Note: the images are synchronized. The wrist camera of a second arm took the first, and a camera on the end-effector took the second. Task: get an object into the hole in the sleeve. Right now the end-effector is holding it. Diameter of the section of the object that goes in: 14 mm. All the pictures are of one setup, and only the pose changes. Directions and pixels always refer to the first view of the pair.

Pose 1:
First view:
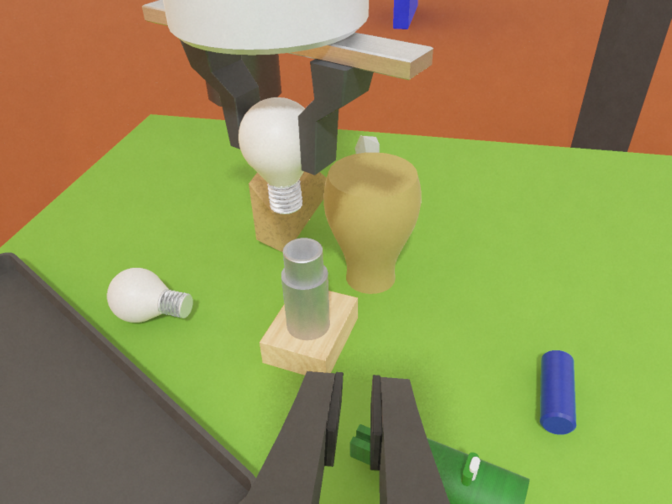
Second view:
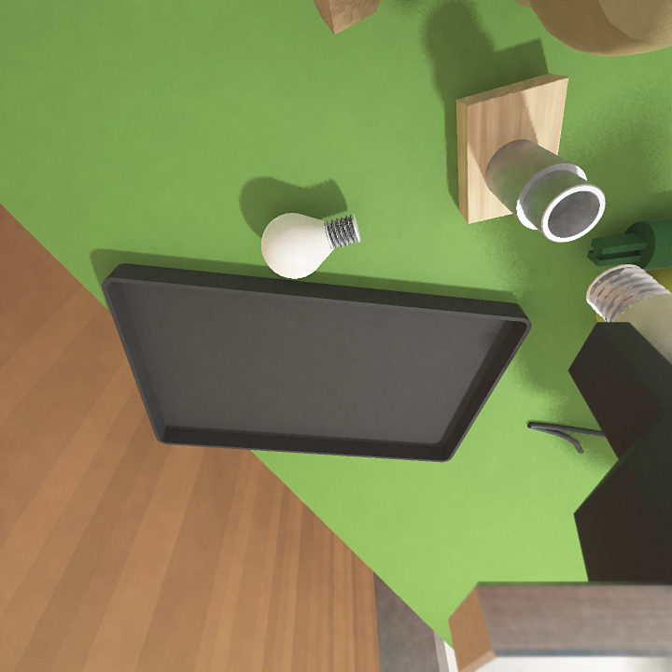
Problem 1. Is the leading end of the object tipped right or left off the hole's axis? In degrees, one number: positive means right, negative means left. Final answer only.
+1
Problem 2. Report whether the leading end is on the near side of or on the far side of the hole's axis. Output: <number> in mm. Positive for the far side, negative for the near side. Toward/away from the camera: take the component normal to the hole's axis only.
-5.3
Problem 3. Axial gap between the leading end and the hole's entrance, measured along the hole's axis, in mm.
28.7 mm

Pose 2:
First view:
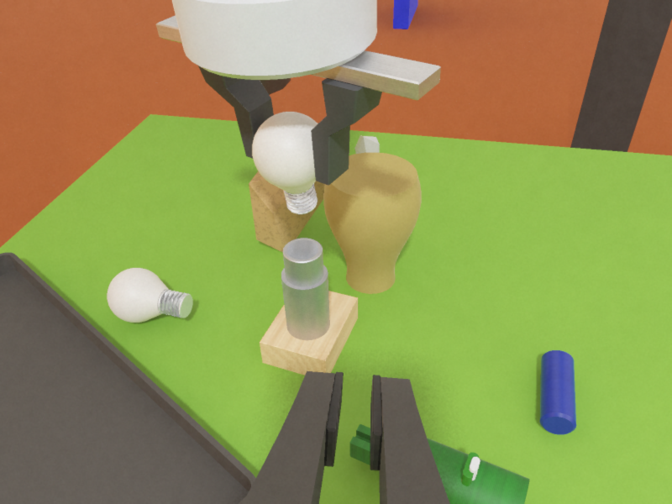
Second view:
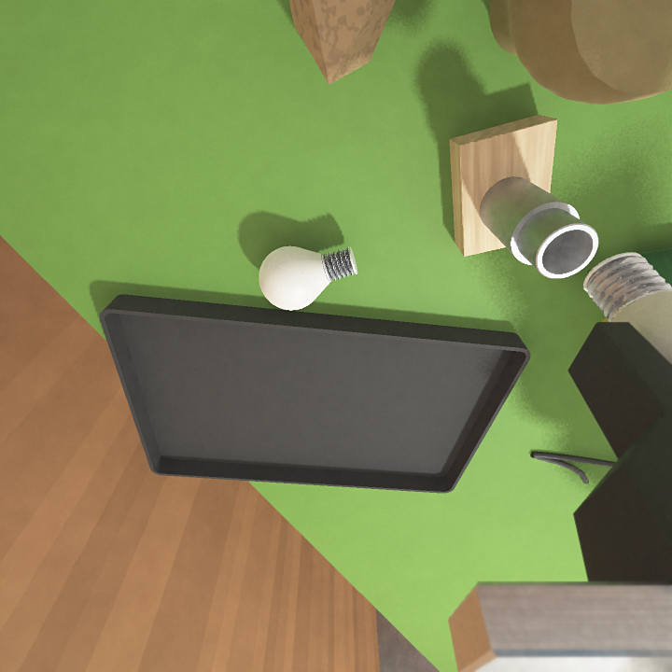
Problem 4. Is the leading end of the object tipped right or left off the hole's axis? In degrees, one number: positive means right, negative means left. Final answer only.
+6
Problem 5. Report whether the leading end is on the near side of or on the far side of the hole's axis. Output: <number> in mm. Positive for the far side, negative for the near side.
+4.9
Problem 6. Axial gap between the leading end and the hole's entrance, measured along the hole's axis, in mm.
22.5 mm

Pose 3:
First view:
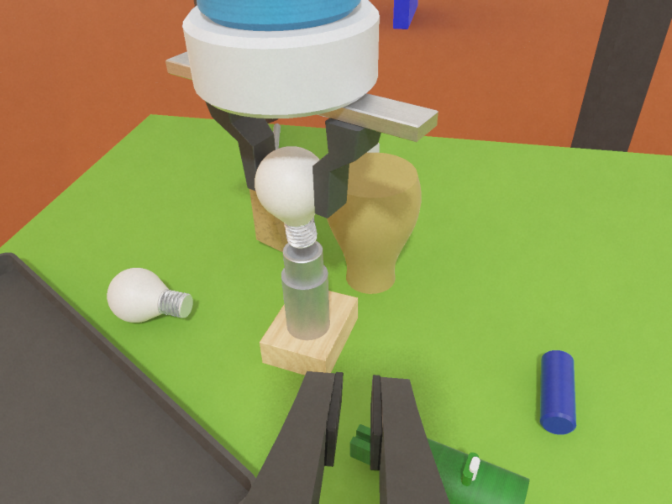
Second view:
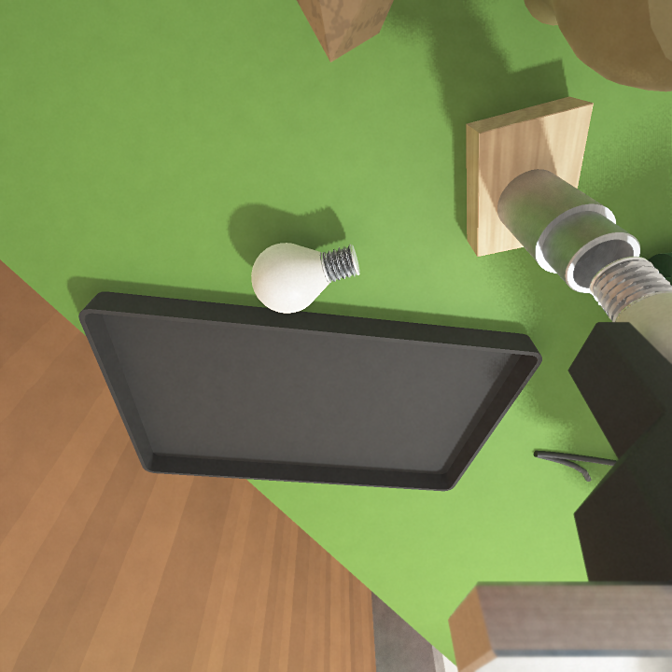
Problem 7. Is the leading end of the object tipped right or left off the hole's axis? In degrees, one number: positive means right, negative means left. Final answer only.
+5
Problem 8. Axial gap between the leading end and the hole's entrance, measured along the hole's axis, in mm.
6.5 mm
